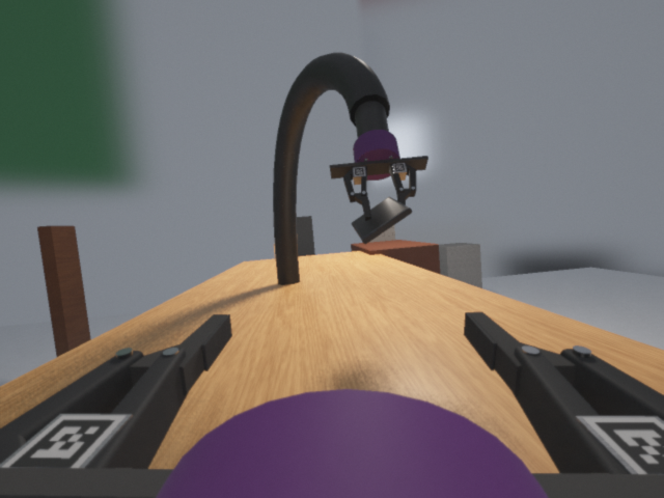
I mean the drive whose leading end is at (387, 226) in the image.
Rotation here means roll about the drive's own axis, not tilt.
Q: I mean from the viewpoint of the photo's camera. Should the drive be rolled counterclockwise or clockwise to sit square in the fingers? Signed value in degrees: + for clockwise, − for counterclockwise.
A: 29
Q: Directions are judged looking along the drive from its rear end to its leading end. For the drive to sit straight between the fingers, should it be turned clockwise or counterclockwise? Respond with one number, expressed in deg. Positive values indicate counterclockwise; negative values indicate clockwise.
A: 29
